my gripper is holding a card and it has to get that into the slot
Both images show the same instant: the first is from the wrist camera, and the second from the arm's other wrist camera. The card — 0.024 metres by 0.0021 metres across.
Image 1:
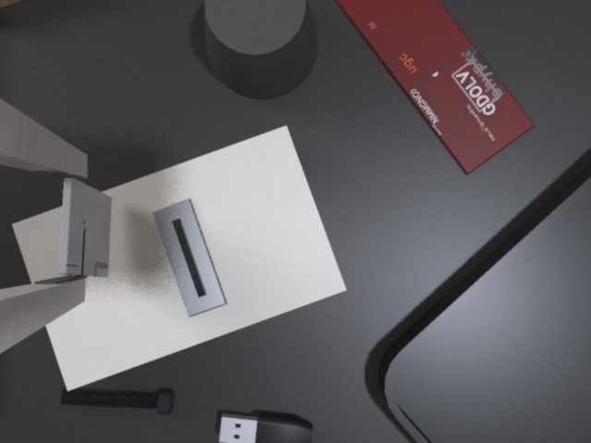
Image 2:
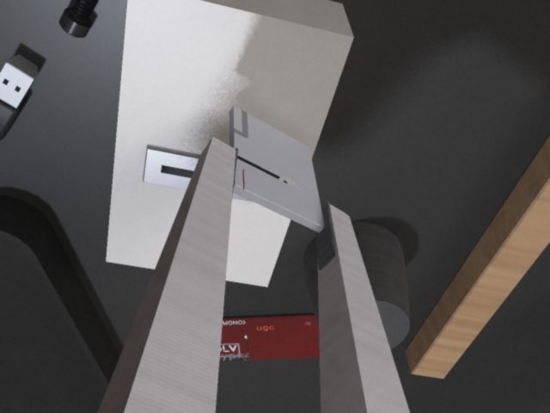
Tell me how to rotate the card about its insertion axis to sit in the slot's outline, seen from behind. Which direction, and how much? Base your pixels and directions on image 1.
Counterclockwise, 20 degrees

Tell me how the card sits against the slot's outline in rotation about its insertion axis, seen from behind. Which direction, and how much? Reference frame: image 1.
Clockwise, 20 degrees

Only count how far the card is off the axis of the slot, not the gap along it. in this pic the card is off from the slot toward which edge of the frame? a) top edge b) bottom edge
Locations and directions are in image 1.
a

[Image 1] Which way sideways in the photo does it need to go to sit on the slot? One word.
right

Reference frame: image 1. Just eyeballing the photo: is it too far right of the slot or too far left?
It's too far left.

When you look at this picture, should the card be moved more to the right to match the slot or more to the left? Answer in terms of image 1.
right

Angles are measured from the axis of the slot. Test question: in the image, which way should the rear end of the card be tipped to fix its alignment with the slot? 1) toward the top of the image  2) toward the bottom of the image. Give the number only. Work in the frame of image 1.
2
